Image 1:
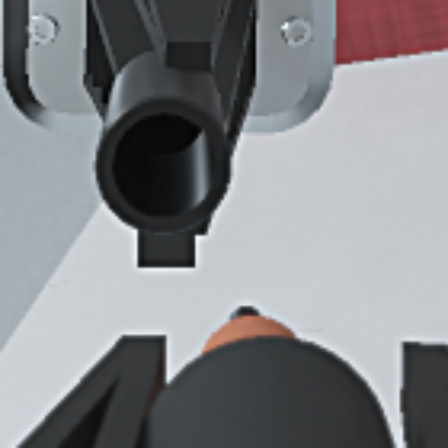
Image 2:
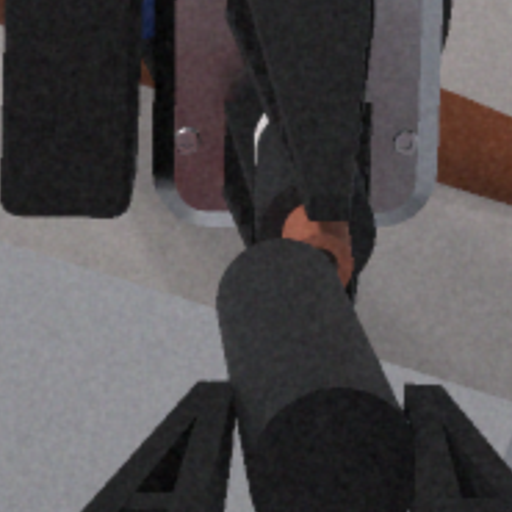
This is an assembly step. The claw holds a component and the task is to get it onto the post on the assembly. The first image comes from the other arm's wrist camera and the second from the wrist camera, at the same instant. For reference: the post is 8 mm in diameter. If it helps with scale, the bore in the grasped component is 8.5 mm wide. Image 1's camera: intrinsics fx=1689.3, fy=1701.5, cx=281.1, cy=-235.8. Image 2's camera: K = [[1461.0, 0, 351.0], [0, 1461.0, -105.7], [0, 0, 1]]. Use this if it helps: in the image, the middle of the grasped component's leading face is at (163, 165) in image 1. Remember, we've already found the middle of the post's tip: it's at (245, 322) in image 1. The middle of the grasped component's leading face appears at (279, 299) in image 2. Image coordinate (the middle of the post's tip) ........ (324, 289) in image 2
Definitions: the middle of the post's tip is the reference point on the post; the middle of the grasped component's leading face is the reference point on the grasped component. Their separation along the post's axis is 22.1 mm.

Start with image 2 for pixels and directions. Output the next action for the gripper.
Swing the component's rear end 5 deg left, pivoting on its leading end. Shift the component 4.4 mm right and 6.4 mm farther from the camera. Then push it straight on.
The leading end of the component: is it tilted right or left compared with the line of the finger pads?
Left
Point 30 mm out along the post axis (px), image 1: (228, 201)
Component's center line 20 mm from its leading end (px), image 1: (164, 128)
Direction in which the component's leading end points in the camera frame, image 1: [0.07, -0.06, -1.00]
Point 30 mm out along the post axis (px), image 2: (340, 396)
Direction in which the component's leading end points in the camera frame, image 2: [-0.15, -0.04, 0.99]
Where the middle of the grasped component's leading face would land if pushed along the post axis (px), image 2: (276, 234)
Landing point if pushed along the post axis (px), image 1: (164, 248)
